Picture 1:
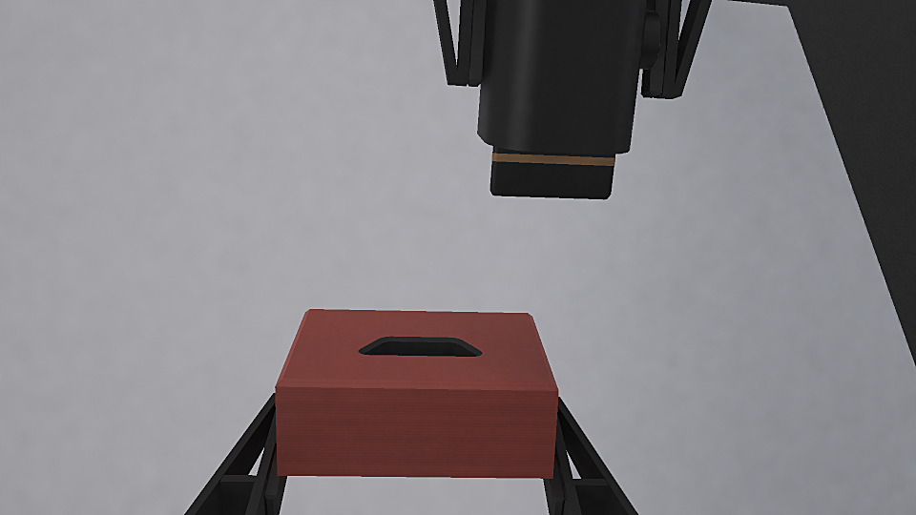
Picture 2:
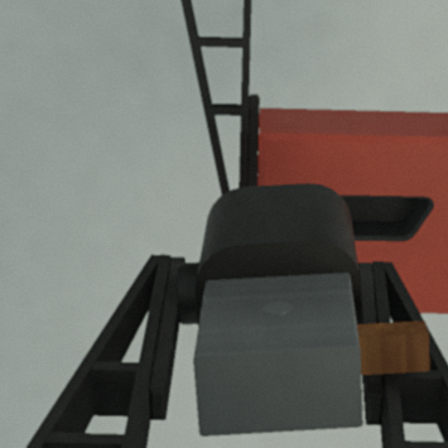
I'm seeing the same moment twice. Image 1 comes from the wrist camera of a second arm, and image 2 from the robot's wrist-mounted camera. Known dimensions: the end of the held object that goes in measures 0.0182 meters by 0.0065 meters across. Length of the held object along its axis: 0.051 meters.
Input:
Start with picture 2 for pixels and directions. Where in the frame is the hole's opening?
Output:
x=376, y=218
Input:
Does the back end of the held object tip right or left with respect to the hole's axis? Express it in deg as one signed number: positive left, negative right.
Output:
1
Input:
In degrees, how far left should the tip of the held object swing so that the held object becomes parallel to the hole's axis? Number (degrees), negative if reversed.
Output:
1
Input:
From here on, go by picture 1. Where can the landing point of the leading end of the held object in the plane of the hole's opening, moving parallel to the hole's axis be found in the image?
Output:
x=535, y=370
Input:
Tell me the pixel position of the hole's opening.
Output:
x=420, y=346
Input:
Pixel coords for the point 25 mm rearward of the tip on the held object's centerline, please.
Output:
x=562, y=20
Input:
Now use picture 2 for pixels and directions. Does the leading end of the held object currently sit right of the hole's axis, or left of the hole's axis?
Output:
left
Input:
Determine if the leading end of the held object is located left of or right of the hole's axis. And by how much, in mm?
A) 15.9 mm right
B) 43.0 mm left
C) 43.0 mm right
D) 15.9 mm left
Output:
D
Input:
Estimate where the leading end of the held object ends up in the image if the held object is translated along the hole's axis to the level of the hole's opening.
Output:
x=276, y=163
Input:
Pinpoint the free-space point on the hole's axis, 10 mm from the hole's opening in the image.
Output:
x=382, y=240
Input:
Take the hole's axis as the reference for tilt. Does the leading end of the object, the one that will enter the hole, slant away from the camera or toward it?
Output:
away
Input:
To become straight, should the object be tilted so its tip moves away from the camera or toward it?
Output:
It should be tilted so its tip moves toward the camera.
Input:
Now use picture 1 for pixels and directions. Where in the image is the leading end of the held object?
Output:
x=546, y=192
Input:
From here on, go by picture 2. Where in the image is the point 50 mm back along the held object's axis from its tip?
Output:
x=279, y=386
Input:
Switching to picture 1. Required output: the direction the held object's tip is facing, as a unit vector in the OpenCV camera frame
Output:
[-0.06, 0.95, 0.30]
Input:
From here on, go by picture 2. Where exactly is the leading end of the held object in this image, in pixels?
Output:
x=280, y=227
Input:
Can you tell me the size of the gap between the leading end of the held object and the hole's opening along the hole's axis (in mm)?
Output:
28.7 mm
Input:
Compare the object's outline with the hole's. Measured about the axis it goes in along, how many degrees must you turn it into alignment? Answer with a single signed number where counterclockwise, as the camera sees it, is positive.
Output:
-5 degrees
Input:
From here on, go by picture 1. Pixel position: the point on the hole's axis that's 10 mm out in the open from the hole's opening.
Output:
x=421, y=289
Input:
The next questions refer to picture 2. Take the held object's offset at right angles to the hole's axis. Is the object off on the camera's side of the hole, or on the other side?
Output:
the camera's side
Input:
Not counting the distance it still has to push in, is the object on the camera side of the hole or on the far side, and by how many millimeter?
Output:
On the camera side, 13.6 mm.
